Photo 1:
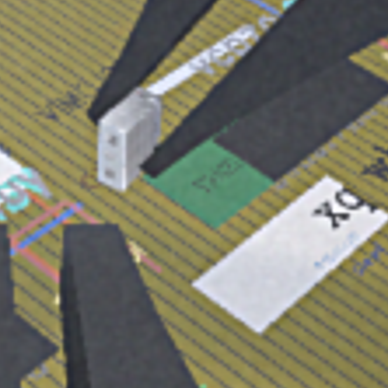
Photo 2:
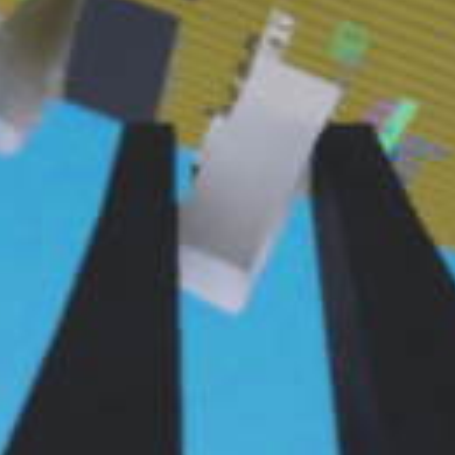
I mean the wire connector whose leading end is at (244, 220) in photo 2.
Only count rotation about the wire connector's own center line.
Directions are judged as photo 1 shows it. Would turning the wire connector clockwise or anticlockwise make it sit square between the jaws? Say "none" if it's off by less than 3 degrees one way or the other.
Clockwise

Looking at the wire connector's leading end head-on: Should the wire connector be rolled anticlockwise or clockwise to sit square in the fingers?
Clockwise
